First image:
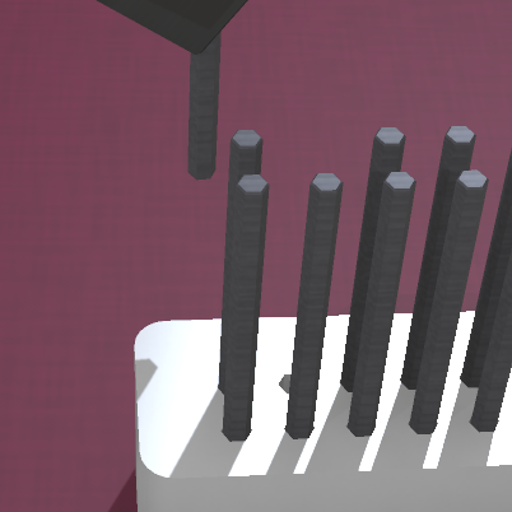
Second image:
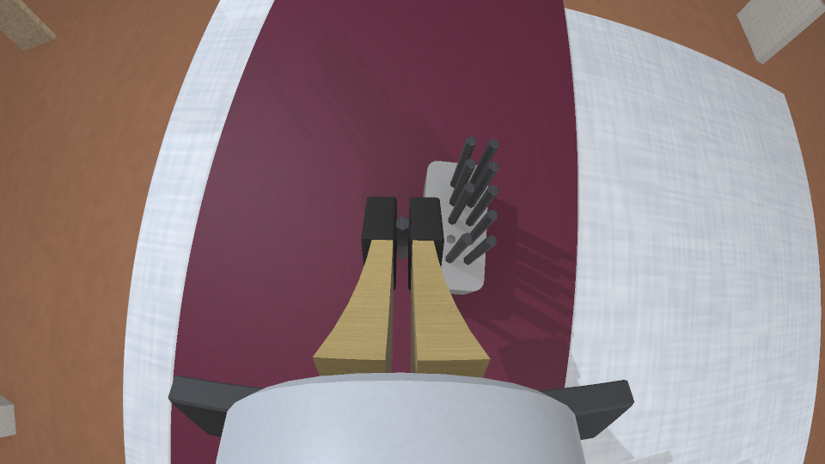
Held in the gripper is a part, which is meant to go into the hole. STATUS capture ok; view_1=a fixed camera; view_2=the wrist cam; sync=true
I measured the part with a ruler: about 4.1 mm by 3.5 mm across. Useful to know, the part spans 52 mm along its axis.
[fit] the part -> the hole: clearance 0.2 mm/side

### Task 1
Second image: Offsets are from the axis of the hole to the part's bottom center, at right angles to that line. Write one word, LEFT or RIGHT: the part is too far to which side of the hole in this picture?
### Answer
LEFT
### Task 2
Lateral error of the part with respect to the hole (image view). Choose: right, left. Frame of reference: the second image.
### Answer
Left
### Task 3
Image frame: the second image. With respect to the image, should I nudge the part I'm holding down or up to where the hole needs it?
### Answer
up
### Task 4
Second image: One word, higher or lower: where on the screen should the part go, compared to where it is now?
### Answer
higher
